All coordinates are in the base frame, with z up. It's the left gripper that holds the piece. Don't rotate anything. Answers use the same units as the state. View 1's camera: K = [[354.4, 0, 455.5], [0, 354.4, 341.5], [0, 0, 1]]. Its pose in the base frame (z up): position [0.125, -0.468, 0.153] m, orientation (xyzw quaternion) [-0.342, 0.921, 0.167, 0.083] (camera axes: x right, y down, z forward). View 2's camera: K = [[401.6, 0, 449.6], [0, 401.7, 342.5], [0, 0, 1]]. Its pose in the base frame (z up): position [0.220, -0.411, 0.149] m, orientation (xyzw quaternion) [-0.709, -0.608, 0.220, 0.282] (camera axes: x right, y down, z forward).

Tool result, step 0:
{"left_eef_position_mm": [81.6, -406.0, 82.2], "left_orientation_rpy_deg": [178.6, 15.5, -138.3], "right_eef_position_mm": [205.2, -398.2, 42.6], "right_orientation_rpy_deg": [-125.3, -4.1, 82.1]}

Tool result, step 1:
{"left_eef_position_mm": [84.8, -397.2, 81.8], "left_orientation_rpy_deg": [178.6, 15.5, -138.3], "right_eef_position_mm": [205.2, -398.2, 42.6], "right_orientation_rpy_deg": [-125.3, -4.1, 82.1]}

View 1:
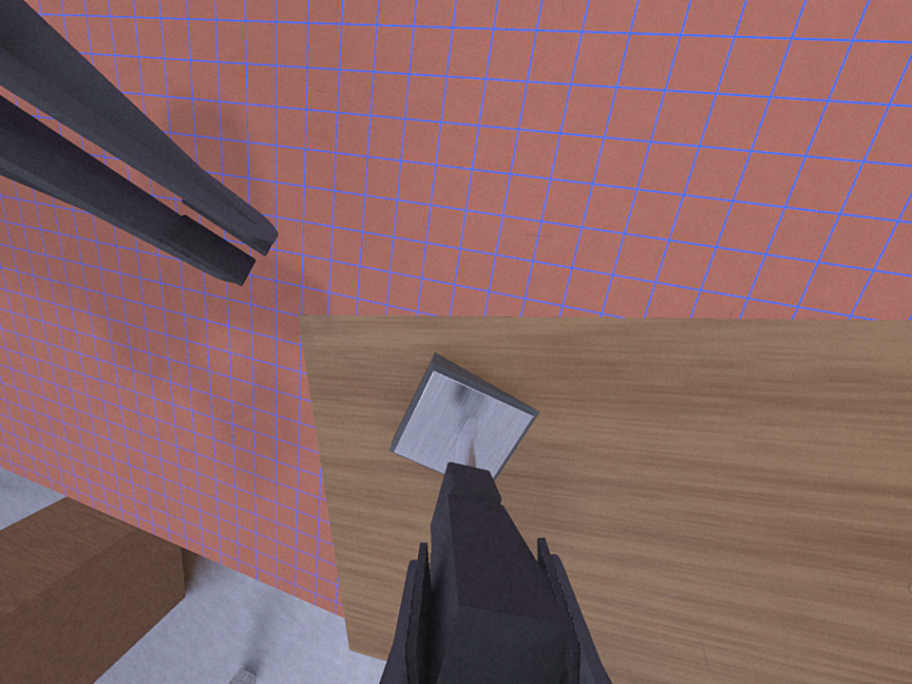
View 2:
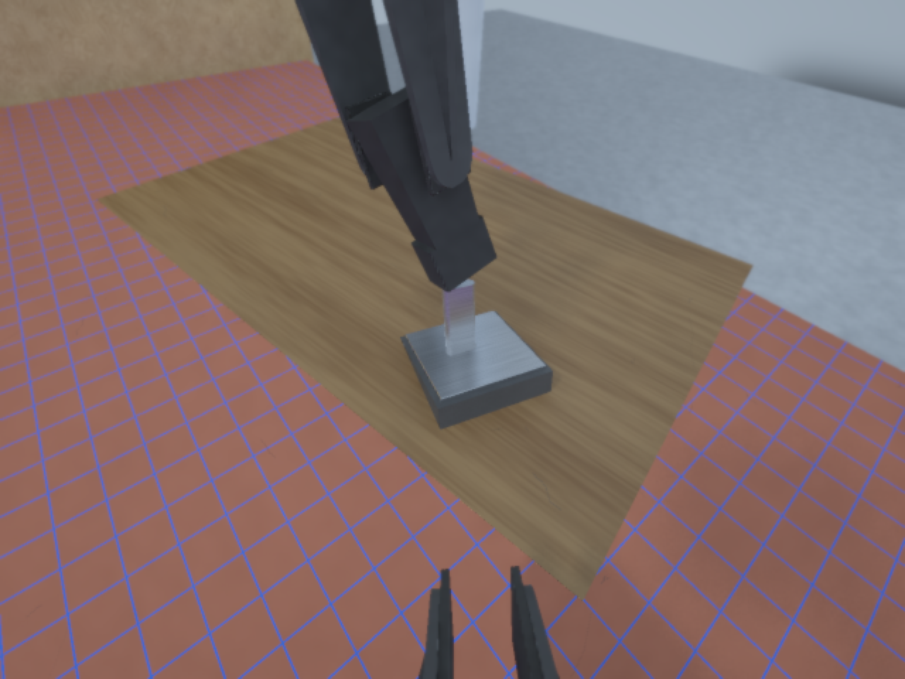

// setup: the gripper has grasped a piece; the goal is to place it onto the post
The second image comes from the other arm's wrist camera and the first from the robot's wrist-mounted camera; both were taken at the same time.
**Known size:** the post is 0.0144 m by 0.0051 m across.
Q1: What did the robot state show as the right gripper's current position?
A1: [205.2, -398.2, 42.6]

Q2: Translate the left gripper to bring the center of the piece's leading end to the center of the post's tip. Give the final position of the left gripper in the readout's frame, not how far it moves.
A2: [86.8, -399.3, 75.6]

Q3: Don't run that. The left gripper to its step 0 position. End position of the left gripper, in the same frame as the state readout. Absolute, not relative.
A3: [81.6, -406.0, 82.2]
